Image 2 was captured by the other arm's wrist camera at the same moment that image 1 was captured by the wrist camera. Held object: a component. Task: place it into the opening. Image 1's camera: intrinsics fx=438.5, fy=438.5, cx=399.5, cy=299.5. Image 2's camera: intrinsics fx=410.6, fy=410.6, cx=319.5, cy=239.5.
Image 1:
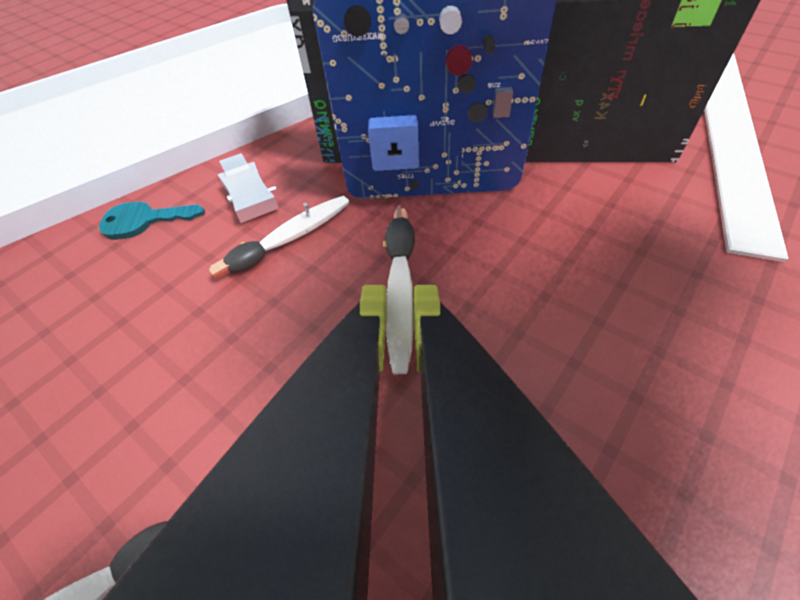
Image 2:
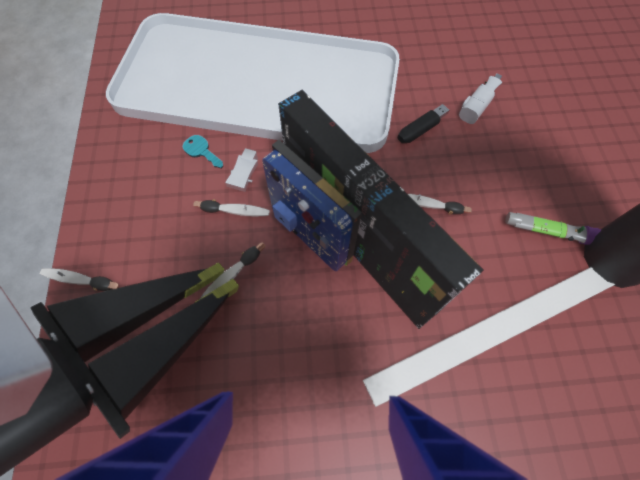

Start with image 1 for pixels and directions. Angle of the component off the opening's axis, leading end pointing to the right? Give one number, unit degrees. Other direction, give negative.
1
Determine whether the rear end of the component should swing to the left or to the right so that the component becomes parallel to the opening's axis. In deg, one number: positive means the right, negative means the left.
1
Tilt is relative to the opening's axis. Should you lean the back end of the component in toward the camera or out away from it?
toward
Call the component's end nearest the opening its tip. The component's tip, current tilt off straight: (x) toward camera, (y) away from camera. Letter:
x
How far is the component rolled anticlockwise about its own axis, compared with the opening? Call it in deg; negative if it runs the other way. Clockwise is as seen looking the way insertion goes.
8
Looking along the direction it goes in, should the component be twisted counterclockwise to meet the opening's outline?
No.
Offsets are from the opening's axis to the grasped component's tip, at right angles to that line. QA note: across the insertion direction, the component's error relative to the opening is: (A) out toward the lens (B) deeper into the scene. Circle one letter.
B
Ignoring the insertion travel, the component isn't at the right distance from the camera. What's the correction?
Bring it closer to the camera.
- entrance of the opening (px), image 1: (394, 149)
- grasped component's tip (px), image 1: (399, 208)
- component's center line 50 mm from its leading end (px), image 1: (399, 349)
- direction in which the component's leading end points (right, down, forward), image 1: [0.00, -0.90, 0.44]
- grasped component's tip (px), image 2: (263, 243)
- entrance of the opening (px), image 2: (281, 219)
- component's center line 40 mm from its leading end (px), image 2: (220, 283)
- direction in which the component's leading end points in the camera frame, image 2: [0.73, -0.68, 0.09]
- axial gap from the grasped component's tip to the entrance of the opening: 18 mm
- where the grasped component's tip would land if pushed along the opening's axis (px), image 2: (283, 226)
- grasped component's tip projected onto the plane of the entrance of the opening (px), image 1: (399, 174)
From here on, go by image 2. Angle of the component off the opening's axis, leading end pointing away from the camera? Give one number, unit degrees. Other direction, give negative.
-11
